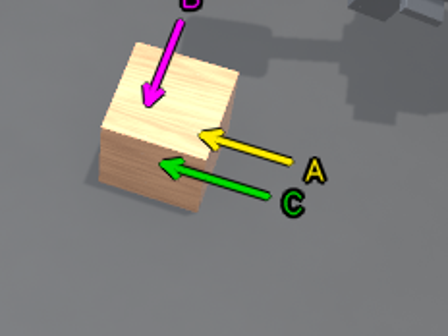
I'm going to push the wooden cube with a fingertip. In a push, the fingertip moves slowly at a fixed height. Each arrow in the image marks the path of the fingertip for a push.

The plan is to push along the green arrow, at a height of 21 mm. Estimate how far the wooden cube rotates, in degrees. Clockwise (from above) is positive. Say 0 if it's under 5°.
31
